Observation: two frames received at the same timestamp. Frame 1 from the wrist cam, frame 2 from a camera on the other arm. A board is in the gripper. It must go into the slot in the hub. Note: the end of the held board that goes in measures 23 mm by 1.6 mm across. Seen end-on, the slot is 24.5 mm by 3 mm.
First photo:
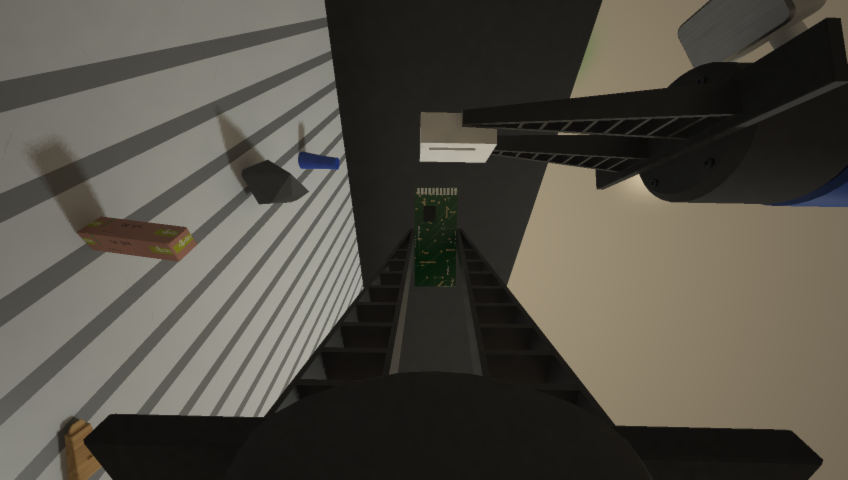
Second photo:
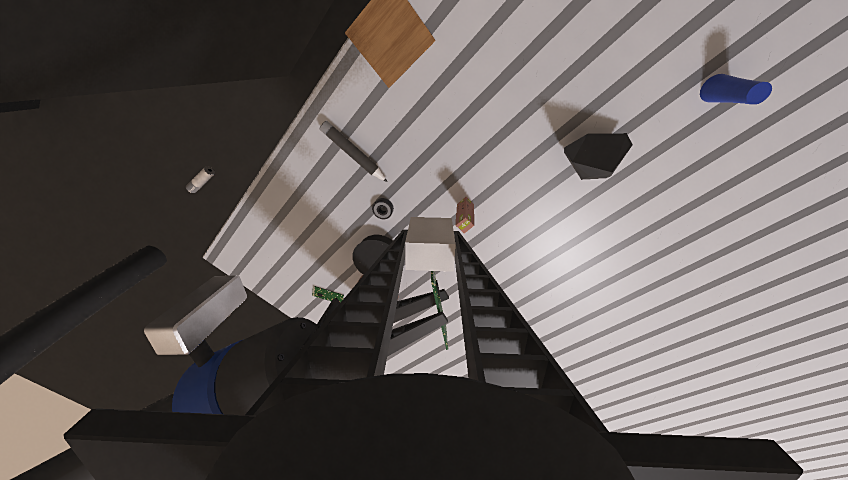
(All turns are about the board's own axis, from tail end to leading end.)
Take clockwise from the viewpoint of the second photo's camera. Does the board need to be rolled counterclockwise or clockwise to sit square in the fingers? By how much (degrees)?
5.6 degrees clockwise
